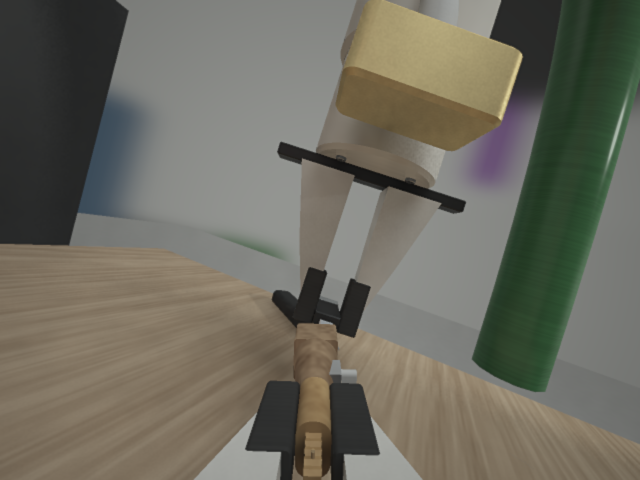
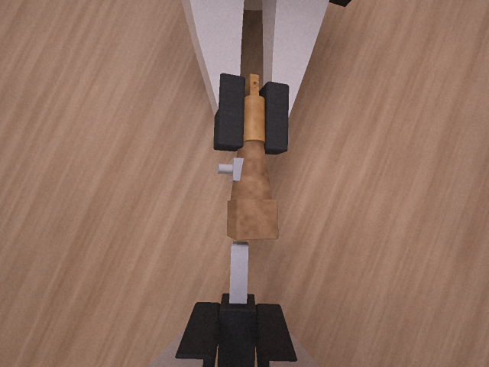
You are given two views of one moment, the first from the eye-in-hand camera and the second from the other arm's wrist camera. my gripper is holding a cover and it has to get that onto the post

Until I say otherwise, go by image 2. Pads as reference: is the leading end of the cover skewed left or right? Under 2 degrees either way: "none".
none
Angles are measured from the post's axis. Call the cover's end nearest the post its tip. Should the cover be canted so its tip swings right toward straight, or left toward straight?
Left
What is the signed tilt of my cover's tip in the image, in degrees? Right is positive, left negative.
1.7°
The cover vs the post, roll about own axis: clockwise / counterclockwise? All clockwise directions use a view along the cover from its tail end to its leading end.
Counterclockwise
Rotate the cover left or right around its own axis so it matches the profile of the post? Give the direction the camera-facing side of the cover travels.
Left
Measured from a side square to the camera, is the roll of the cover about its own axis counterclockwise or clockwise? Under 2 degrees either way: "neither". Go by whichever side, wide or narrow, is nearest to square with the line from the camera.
Counterclockwise
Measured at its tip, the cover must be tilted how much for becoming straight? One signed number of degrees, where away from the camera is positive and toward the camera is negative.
+4.9°
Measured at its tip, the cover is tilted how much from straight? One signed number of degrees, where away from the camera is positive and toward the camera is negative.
-4.9°
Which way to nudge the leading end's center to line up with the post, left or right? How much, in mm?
4.1 mm left
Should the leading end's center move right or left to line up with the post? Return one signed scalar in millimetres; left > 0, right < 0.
+4.1
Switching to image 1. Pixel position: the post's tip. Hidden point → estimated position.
(325, 344)
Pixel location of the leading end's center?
(316, 341)
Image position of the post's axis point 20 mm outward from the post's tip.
(326, 368)
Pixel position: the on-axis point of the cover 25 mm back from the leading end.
(315, 379)
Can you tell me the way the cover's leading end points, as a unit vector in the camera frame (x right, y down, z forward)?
[0.00, -0.12, 0.99]
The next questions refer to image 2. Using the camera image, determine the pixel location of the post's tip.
(239, 242)
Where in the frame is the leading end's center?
(251, 237)
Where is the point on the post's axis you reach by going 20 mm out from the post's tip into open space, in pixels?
(241, 188)
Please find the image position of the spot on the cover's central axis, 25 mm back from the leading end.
(251, 170)
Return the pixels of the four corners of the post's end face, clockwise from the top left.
(233, 241), (246, 241), (247, 244), (232, 244)
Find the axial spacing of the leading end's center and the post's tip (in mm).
2.3
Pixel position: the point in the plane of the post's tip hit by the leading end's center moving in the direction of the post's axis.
(251, 243)
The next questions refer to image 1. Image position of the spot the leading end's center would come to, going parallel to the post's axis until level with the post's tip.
(316, 339)
